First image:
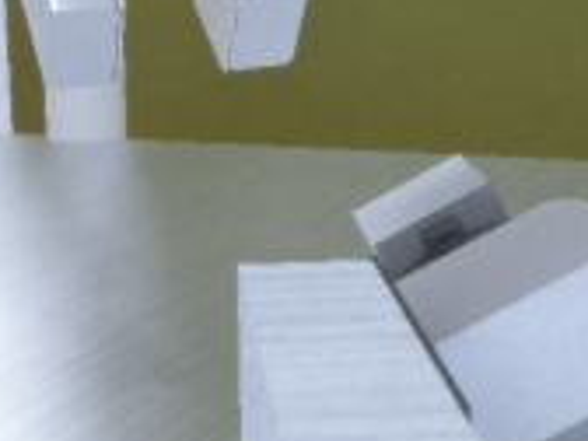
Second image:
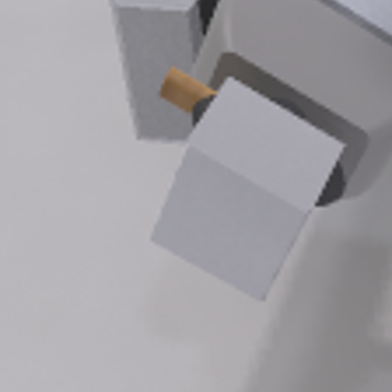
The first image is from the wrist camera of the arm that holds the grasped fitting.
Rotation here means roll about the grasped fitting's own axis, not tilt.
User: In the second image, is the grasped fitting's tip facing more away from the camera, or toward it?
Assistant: toward

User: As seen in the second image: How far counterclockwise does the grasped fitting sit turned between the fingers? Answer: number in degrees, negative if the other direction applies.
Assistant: -28

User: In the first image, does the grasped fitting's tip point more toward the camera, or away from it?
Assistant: away
